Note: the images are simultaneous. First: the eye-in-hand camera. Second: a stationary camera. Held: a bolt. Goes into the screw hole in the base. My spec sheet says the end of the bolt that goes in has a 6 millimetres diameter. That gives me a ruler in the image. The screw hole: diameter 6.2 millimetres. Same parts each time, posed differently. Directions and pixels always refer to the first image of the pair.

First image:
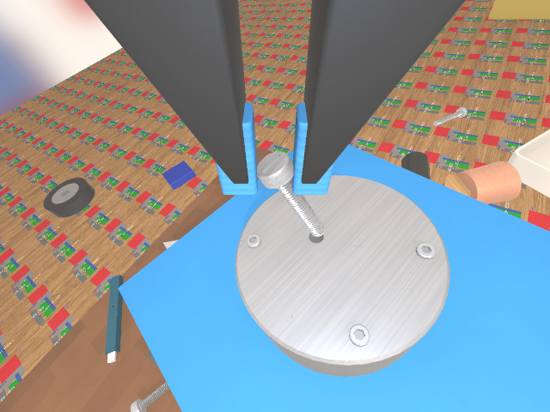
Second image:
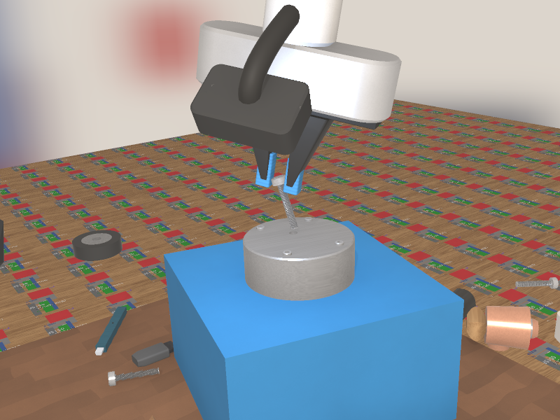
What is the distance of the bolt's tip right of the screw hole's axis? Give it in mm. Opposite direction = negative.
1.1
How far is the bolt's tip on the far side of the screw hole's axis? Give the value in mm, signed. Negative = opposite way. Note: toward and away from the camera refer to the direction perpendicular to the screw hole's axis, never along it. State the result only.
0.3
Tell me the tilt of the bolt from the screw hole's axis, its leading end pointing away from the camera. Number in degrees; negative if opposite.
-1
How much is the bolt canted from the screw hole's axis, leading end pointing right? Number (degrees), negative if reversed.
17
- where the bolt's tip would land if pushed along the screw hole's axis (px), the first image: x=318, y=235

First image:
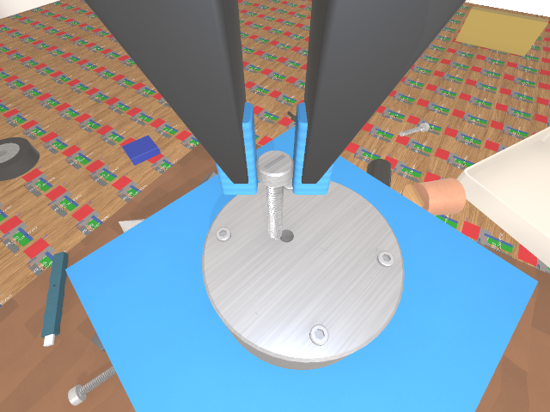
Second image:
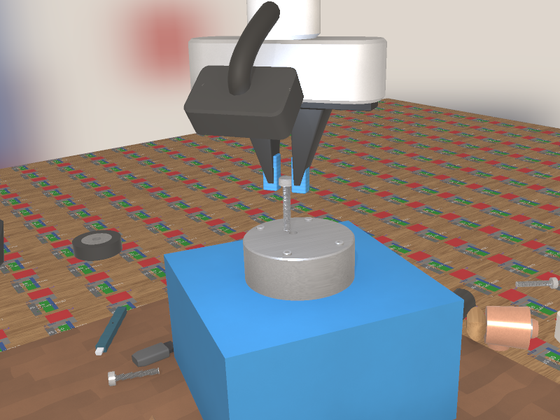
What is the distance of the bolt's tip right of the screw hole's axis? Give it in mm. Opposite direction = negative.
-4.9
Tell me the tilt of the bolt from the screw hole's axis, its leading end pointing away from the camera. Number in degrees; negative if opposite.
-2
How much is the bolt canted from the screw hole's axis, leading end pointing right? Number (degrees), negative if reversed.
0
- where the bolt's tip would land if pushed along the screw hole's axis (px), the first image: x=275, y=235

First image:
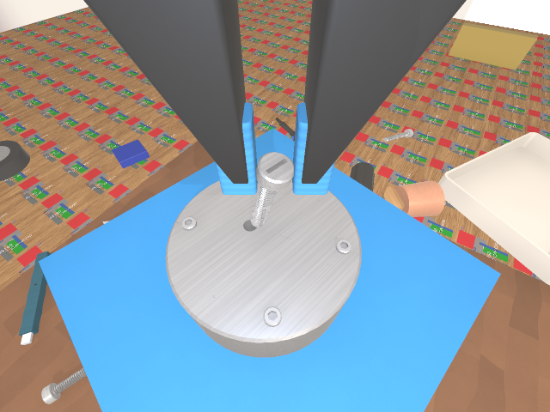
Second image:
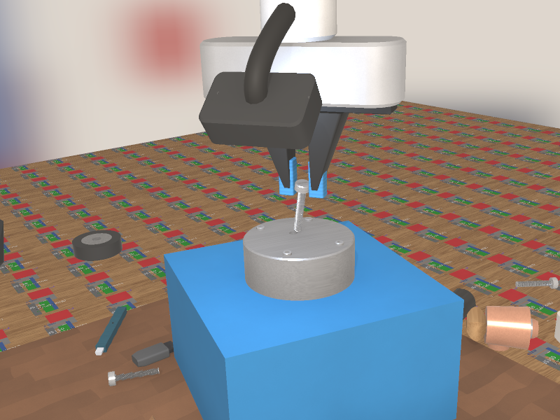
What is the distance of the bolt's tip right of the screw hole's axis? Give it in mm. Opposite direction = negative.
3.2
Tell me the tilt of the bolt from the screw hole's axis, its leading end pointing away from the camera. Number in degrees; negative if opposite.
12
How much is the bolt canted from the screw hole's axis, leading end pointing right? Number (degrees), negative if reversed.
-10
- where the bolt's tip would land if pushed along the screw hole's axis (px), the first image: x=257, y=225

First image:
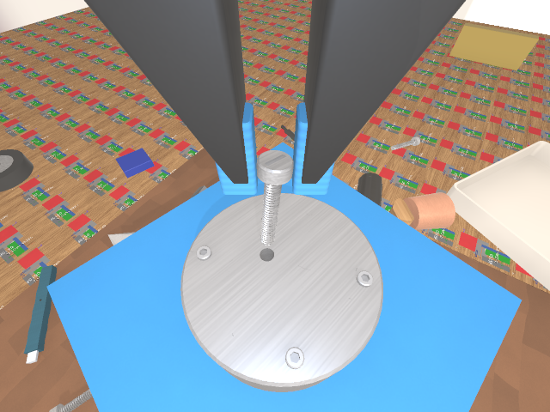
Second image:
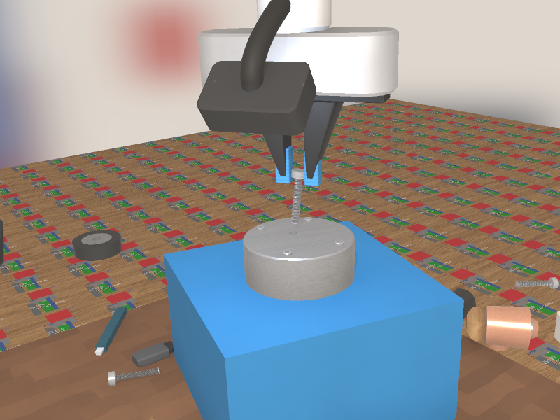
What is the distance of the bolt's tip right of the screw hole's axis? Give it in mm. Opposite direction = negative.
0.4
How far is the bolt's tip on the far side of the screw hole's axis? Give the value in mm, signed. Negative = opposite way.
3.2
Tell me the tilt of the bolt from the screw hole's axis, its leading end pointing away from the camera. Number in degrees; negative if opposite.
-5
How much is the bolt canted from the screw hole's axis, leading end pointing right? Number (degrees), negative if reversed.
-5
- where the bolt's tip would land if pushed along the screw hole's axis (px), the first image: x=267, y=248

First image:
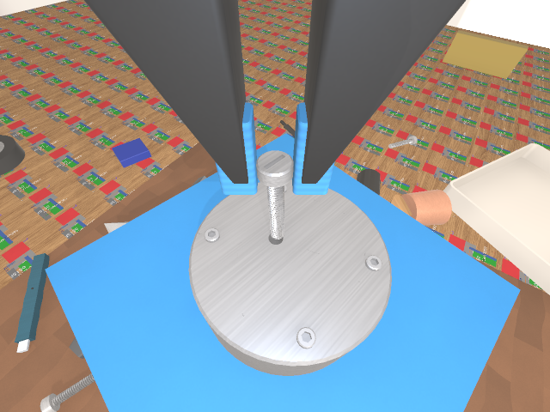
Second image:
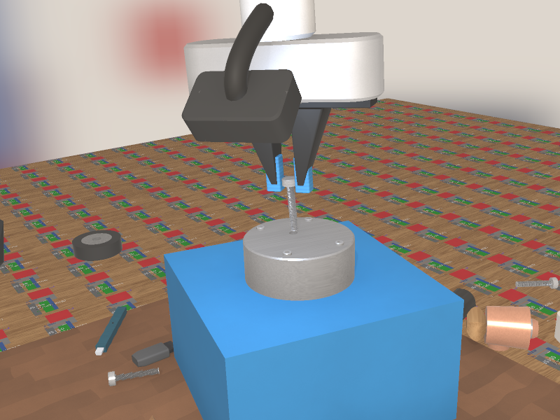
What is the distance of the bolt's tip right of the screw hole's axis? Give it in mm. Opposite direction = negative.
0.5
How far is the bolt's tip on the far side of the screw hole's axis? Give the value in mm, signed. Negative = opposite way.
1.2
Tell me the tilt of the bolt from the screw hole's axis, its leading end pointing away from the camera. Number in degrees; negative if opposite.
0
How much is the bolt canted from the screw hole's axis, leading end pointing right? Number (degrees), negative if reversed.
4
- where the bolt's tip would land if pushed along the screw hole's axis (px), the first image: x=277, y=235
